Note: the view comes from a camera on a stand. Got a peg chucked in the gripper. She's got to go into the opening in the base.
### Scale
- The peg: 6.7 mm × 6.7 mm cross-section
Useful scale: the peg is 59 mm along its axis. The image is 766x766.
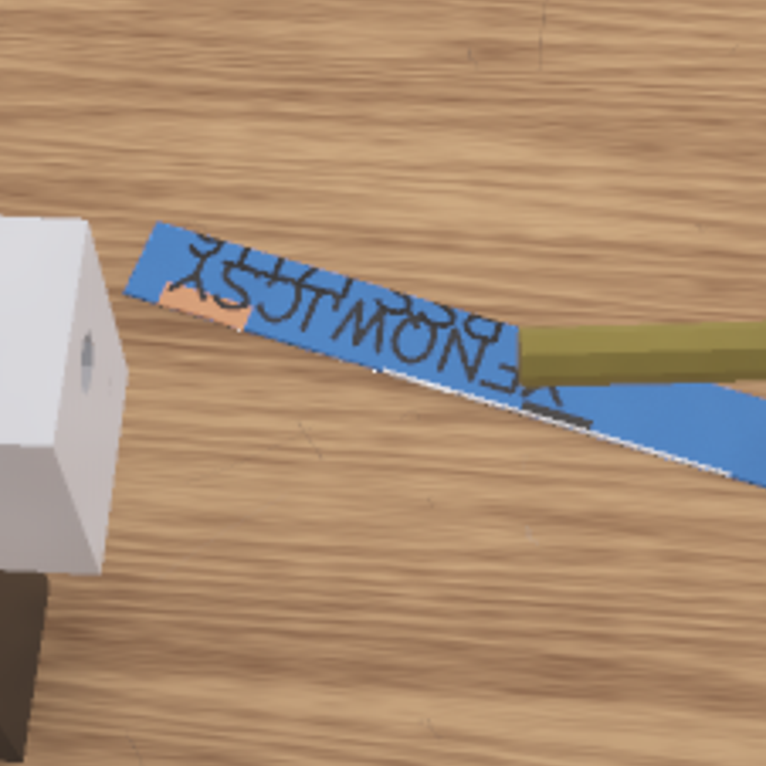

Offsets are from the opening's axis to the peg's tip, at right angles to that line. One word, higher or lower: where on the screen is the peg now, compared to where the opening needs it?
higher

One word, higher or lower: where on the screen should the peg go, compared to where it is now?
lower

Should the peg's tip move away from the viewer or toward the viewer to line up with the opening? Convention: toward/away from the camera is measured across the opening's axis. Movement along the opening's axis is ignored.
Away

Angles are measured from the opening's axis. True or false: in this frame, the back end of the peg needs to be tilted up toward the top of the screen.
False

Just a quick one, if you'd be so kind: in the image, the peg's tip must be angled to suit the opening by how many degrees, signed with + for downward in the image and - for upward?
-4°
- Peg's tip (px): (519, 357)
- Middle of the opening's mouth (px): (86, 363)
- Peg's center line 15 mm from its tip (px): (643, 354)
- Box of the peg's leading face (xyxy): [516, 328, 521, 386]
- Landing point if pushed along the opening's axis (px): (70, 337)
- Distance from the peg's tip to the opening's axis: 11.7 mm
